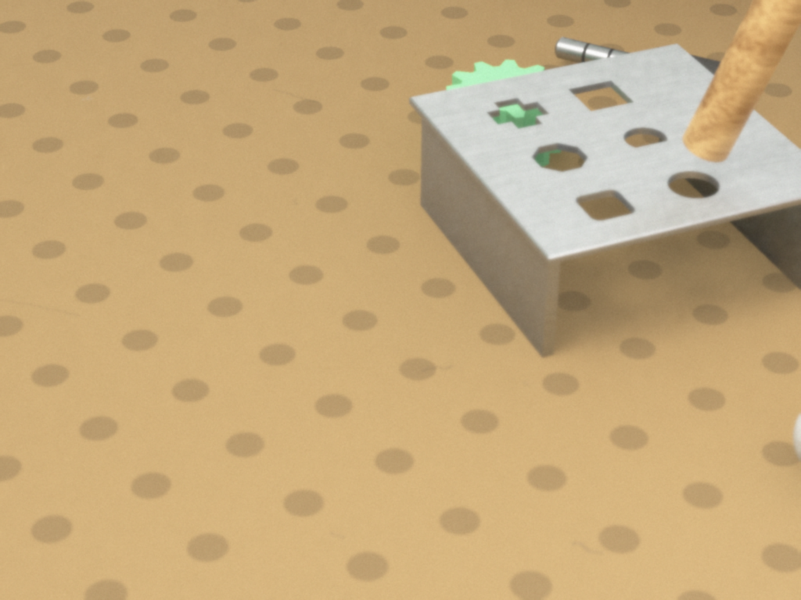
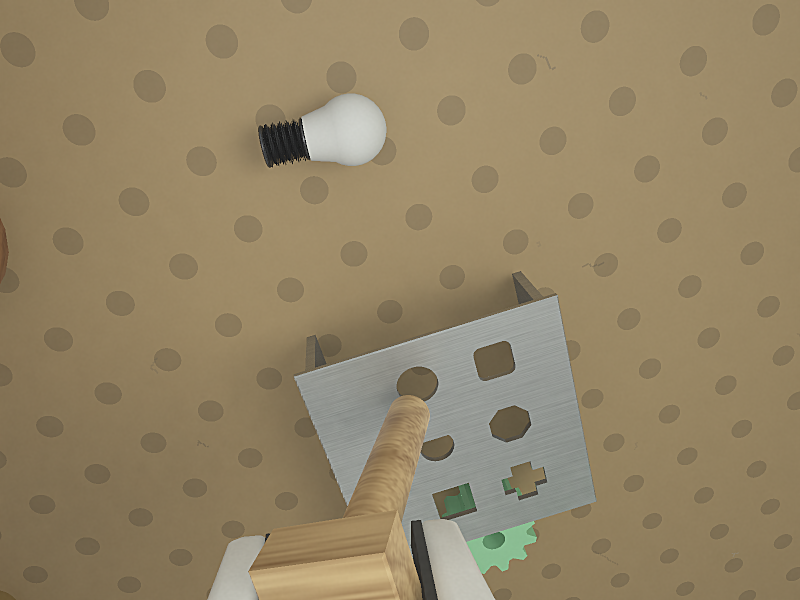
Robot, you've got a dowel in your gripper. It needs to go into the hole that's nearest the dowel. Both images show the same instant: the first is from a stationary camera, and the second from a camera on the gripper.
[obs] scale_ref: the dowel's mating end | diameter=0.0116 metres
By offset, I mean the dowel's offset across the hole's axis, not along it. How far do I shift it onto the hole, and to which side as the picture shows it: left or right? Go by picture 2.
4.3 mm to the right
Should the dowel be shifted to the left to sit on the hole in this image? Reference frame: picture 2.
No
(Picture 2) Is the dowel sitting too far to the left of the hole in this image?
Yes
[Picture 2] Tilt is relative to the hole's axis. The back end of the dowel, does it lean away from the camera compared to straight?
No
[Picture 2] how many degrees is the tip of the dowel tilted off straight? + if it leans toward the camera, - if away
-11°
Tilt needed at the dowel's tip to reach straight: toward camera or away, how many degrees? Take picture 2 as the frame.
Toward, 11°
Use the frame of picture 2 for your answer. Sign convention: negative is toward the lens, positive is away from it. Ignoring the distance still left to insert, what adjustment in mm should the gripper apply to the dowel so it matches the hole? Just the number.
-4.0
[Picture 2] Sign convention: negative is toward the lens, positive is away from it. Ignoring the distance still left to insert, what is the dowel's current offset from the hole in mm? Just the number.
4.0
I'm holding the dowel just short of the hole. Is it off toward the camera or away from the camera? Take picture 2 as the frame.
It's off away from the camera.
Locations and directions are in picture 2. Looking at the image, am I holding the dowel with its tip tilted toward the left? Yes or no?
No
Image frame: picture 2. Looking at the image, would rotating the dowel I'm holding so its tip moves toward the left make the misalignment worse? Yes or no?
No
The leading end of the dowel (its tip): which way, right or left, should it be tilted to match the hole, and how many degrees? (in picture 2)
Left, 14°
